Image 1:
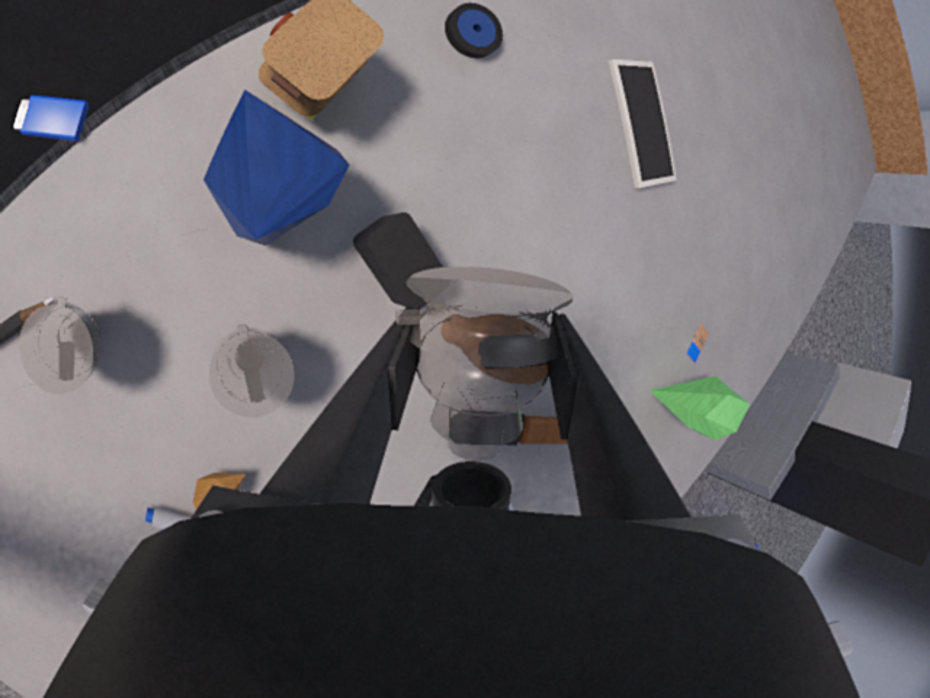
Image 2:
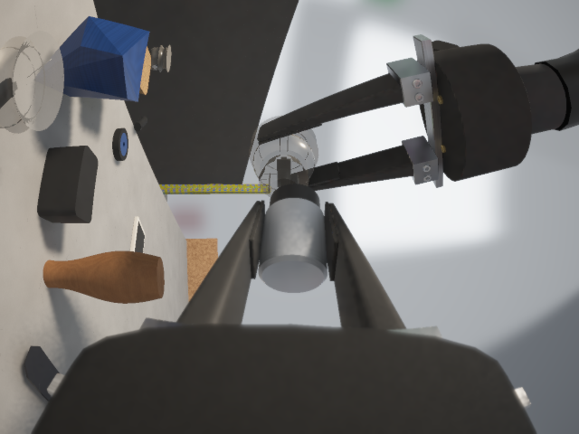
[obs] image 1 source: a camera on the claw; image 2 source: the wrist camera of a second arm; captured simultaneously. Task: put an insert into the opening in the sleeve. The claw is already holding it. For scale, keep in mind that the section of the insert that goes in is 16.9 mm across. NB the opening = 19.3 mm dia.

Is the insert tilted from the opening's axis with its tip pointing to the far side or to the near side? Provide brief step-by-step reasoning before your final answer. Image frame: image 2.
Tip at (283, 190)
50 mm back along its center line: (283, 146)
If it were straight, that would be at (287, 142)
The difference has a component of 4.4 px to the far side
At about 1.25 px/mm, that's 4.4 / 1.25 = 3.5 mm
Its back end leans asin(3.5 / 50) = 4° that way, so its tip points to the near side
=> Near side
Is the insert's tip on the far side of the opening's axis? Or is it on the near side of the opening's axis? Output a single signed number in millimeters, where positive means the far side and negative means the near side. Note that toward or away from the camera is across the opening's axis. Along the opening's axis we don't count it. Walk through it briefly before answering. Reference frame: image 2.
Image 2: tip at (283, 190), opening at (294, 202)
Image 1: tip at (474, 445), opening at (472, 486)
Let g be the gap along the axis, d the offset away from image 2's camera, and s the offset to the right in image 2
s ≈ -6.0 mm
In image 2 it looks 6.2 mm out along the axis: 0.69 g - 0.73 d - 0.02 s = 6.2
In image 1 it looks 12.8 mm out along the axis: 0.72 g + 0.26 d - 0.64 s = 12.8
Solving: g = 11.5 mm, d = 2.6 mm
=> 2.6
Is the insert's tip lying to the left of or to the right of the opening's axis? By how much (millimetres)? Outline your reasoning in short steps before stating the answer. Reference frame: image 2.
Tip at (283, 190), opening at (294, 202)
Gap along the axis ≈ 11.5 mm
Pushed straight in, it lands at (282, 205)
Its miss has a component of 12.0 px left
Scale that way ≈ 1.99 px/mm
Offset = 12.0 / 1.99 = 6.0 mm
=> Left, 6.0 mm
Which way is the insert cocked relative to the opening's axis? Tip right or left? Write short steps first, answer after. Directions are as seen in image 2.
Tip at (283, 190)
50 mm back along its center line: (283, 146)
If it were straight, that would be at (287, 142)
The difference has a component of 3.3 px left
At about 1.49 px/mm, that's 3.3 / 1.49 = 2.2 mm
Its back end leans asin(2.2 / 50) = 3° that way, so its tip points right
=> Right
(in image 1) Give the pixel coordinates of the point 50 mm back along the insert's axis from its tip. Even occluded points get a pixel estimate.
(490, 290)
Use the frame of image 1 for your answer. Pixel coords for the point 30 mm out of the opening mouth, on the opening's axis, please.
(475, 408)
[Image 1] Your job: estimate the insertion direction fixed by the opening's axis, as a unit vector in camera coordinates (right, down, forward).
[-0.03, 0.91, 0.42]
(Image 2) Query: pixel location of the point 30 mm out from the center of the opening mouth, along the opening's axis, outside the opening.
(295, 167)
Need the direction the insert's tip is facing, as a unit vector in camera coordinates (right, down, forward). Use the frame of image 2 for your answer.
[0.02, 0.65, -0.76]
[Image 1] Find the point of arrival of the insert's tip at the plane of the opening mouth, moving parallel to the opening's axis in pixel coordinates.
(472, 472)
